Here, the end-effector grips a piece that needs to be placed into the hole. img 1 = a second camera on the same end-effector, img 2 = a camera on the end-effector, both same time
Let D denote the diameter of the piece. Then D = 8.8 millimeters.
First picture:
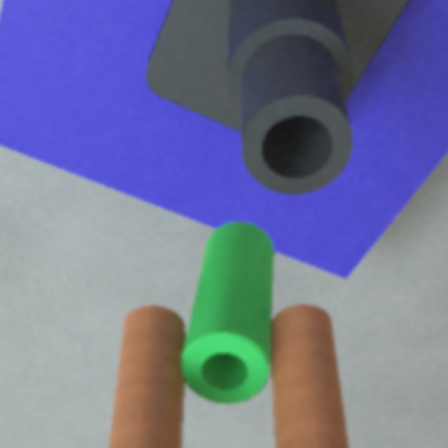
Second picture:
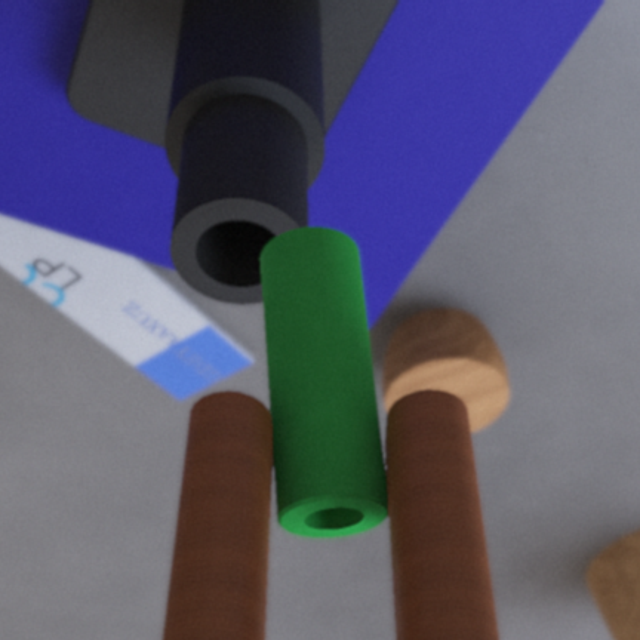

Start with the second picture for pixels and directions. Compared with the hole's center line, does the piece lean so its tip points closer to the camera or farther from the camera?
closer
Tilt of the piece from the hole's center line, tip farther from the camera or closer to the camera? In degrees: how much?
11 deg closer
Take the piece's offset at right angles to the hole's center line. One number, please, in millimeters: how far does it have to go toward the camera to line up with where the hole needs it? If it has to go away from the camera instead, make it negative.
-9.1 mm
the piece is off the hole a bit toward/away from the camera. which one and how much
toward, 9.1 mm
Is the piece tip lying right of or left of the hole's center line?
right
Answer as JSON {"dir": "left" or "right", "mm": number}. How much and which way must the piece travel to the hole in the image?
{"dir": "left", "mm": 6.6}
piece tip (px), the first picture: (239, 253)
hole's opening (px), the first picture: (296, 148)
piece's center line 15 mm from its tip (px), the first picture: (231, 317)
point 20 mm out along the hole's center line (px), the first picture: (307, 246)
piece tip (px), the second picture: (309, 258)
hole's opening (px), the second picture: (239, 254)
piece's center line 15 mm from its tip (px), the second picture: (323, 408)
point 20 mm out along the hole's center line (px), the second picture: (232, 405)
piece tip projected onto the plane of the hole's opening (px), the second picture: (308, 184)
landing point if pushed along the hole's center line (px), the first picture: (239, 204)
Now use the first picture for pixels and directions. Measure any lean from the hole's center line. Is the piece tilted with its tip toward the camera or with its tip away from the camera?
It's tilted 12° with its tip away from the camera.
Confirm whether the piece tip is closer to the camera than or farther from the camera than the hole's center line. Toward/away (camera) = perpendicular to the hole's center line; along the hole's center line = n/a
farther
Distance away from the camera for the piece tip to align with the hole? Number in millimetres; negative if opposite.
-8.1
